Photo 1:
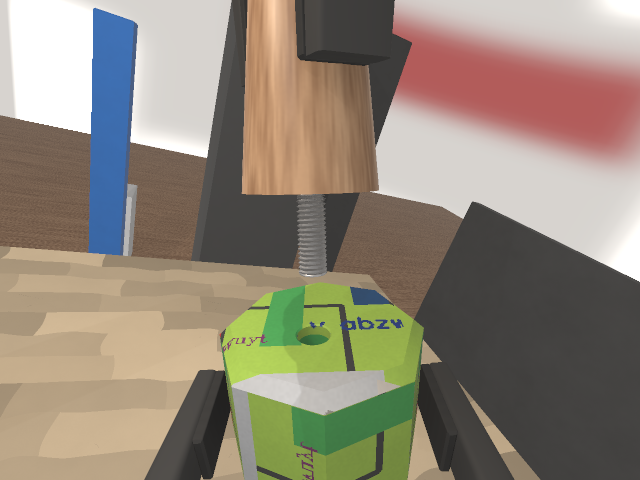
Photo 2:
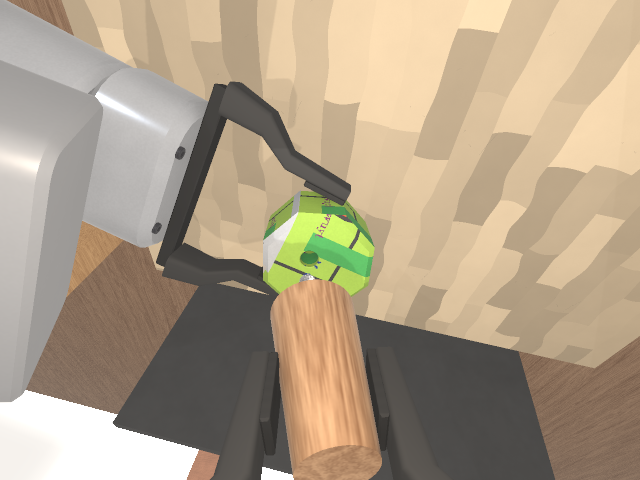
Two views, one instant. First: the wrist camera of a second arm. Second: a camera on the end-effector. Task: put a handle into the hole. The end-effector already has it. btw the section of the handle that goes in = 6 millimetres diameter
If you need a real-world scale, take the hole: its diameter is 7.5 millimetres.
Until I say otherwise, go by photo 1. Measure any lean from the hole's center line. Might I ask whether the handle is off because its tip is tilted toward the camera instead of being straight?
Yes
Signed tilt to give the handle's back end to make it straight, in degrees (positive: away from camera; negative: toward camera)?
-8°
